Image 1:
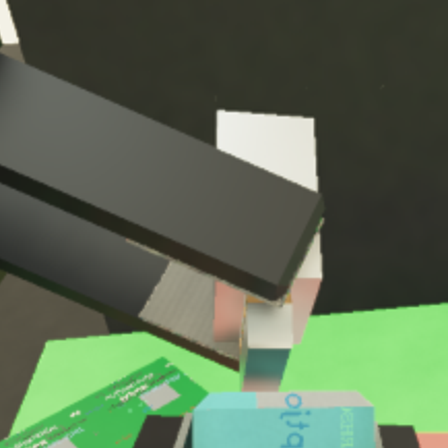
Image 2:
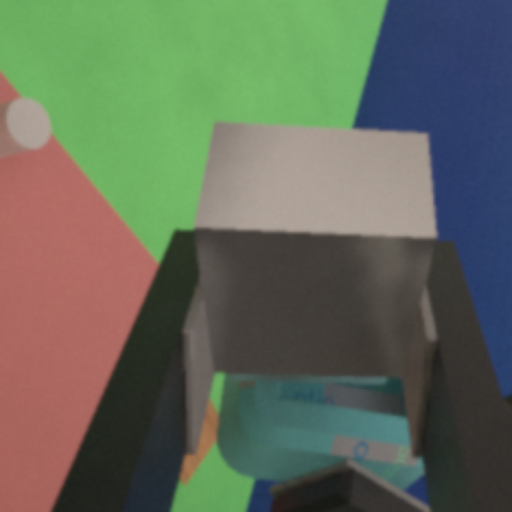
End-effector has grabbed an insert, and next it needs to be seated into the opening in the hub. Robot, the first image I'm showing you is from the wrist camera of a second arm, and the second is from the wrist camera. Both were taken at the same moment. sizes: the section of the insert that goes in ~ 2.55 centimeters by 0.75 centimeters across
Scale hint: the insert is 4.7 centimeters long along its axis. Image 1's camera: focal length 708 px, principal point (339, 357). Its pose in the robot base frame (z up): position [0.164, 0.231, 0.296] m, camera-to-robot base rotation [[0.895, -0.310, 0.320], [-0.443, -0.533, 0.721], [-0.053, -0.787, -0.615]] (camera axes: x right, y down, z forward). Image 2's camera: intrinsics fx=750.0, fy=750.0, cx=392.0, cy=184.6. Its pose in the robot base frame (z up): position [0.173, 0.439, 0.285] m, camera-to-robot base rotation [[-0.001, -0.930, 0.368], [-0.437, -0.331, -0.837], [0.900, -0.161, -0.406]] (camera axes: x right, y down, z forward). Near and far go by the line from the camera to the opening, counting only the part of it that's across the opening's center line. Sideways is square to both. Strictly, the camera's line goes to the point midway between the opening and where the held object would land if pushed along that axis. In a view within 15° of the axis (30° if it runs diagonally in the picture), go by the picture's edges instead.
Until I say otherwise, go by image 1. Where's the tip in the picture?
(264, 374)

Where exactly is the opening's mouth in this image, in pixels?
(273, 395)

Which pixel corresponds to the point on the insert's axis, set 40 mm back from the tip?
(260, 189)

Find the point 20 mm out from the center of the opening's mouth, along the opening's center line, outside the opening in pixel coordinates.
(272, 276)

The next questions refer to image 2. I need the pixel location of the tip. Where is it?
(310, 363)

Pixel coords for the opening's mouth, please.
(358, 380)

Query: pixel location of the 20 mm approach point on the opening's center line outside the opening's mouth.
(404, 326)

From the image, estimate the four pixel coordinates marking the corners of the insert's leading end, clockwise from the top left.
(240, 342), (380, 346), (381, 384), (236, 380)

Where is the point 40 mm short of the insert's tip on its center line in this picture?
(318, 211)

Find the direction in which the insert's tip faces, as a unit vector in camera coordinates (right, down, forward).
[-0.11, 0.67, 0.73]

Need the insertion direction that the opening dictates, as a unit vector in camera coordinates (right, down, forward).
[-0.40, 0.61, 0.68]

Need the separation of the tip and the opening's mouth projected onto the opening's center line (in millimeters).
4.2 mm

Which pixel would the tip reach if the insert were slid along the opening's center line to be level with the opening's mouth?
(302, 374)

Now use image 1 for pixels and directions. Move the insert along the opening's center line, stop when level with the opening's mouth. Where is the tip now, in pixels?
(264, 397)

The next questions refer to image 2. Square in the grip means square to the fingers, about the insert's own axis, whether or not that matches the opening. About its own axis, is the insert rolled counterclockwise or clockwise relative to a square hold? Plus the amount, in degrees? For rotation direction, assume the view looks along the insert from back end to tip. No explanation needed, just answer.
0°

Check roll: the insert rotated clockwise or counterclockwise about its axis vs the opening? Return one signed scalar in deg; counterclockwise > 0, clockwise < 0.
0

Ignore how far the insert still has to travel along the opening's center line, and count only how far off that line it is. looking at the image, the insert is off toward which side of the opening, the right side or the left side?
the left side

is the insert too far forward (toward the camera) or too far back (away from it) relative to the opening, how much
too far forward, 6.2 mm

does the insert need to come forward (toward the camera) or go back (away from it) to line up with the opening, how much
back, 6.2 mm

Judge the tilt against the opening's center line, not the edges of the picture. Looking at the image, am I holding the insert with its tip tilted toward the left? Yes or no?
No

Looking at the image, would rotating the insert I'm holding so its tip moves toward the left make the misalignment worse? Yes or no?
No

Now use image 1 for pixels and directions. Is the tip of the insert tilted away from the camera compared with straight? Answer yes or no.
no

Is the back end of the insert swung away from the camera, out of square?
Yes
